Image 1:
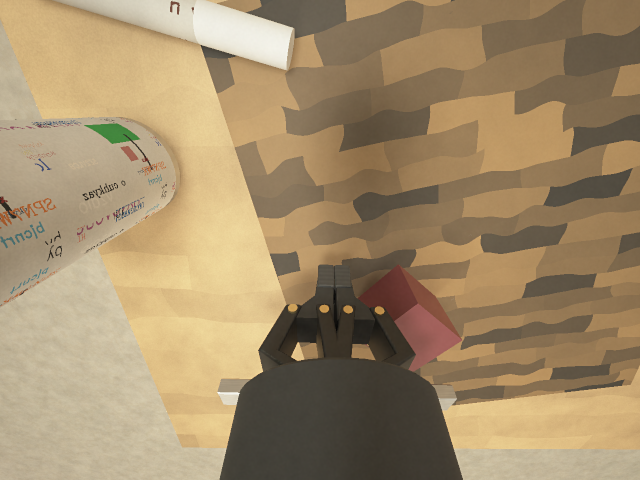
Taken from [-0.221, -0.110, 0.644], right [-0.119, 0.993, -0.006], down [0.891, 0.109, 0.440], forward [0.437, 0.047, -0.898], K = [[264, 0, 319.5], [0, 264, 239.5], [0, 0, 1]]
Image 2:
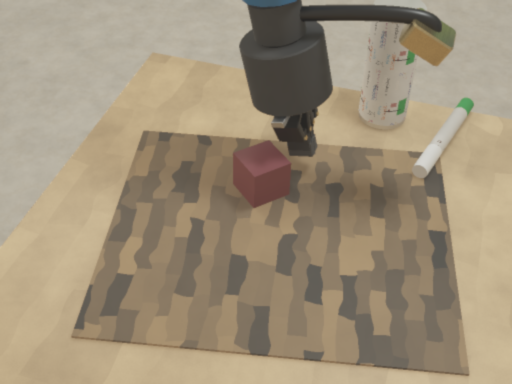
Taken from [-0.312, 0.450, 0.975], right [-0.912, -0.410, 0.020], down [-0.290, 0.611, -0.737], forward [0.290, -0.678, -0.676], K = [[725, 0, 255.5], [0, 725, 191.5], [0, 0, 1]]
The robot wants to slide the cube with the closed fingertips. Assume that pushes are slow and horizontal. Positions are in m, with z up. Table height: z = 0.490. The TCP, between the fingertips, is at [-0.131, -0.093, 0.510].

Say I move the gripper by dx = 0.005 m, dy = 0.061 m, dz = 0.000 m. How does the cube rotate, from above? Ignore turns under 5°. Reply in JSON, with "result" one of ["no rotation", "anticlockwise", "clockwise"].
{"result": "clockwise"}
